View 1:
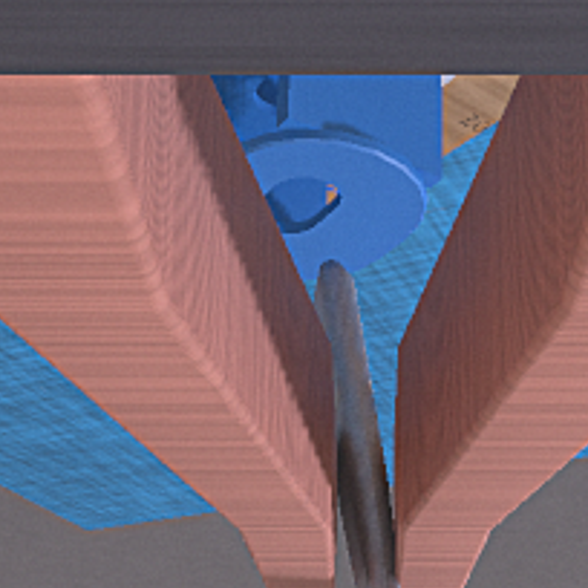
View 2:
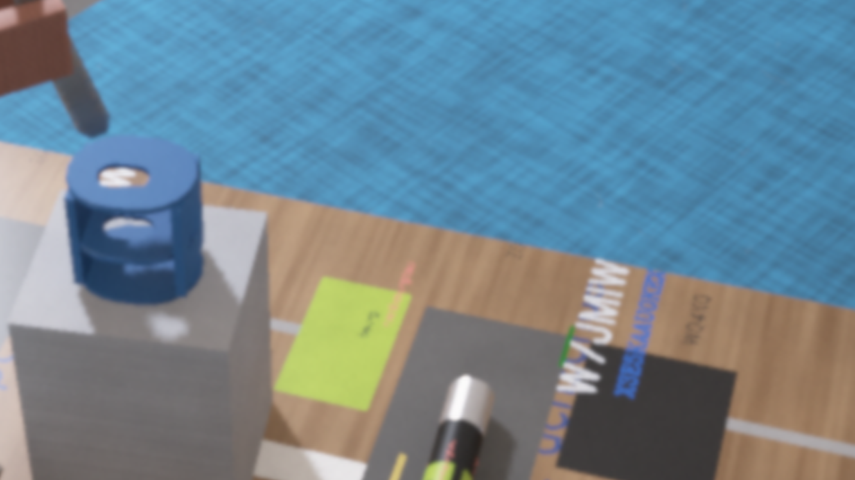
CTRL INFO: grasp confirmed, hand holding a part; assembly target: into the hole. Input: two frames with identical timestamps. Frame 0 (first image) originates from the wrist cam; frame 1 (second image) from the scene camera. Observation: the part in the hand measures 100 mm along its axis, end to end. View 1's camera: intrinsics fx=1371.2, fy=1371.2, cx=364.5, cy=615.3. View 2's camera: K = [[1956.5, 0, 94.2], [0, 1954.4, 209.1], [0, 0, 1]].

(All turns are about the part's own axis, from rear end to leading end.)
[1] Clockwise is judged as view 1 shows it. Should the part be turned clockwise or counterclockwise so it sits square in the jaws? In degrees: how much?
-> 10 deg counterclockwise
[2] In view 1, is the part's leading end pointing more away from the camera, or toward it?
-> away
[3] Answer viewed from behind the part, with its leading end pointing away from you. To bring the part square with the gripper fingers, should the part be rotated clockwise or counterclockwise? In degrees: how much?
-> 10 deg counterclockwise
